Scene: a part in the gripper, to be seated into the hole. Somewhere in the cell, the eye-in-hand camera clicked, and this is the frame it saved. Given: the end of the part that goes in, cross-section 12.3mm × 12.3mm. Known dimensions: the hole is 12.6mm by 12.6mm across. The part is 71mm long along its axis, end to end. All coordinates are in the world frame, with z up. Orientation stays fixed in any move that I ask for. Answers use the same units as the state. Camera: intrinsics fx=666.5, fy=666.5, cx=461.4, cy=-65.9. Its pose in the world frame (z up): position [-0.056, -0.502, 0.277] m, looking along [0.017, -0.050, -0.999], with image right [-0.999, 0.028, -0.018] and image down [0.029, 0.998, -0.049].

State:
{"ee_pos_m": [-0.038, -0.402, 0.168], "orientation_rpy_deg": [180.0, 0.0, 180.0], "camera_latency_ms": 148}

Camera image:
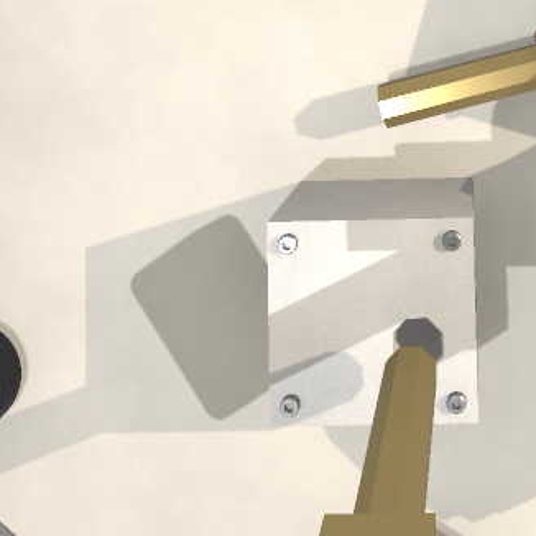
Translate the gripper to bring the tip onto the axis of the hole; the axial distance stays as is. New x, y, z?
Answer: [-0.039, -0.403, 0.168]
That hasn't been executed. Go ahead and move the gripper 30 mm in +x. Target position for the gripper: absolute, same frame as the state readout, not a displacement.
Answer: [-0.008, -0.402, 0.168]
